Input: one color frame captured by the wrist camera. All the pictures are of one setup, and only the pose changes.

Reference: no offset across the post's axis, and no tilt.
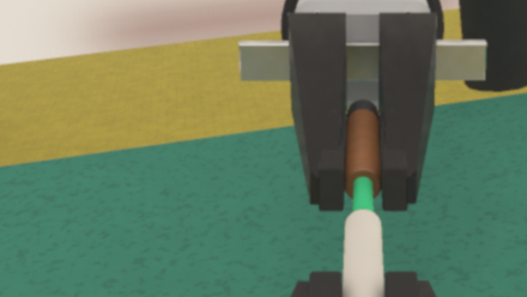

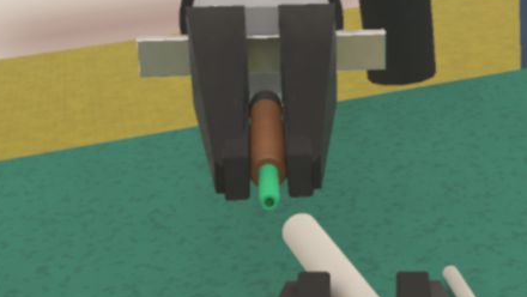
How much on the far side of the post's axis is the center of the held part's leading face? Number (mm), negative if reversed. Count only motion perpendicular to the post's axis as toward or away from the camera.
+2.7

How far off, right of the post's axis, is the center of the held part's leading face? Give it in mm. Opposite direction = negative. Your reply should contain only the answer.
+6.5

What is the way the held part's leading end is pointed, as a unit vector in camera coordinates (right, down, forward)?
[-0.38, -0.35, 0.85]

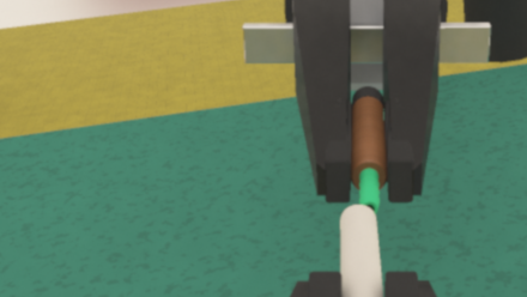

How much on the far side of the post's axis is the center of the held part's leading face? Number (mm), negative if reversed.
-1.5

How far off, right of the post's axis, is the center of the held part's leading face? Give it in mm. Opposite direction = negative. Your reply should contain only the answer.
-2.7

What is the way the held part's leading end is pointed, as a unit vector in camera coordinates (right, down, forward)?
[-0.03, -0.42, 0.91]

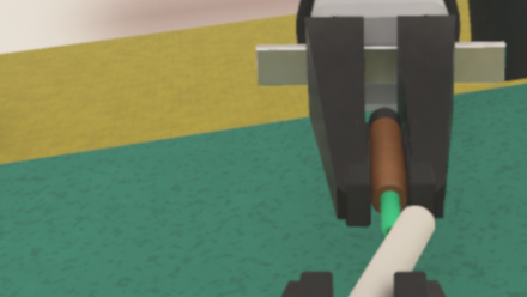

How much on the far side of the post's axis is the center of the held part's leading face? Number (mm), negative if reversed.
-4.3

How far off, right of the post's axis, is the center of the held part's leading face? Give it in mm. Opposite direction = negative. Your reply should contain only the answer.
+6.1

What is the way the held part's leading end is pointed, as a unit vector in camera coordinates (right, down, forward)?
[0.32, -0.41, 0.86]

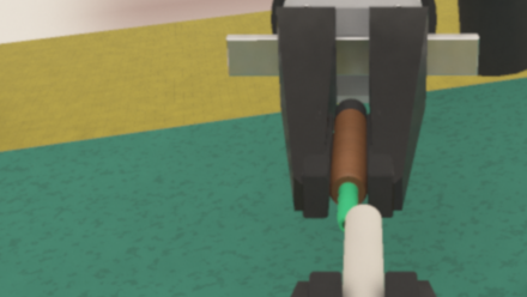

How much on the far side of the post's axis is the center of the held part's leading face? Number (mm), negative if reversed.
-1.4

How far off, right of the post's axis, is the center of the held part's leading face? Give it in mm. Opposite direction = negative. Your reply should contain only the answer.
+3.7

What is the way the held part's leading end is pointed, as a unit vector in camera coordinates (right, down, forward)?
[0.00, -0.42, 0.91]
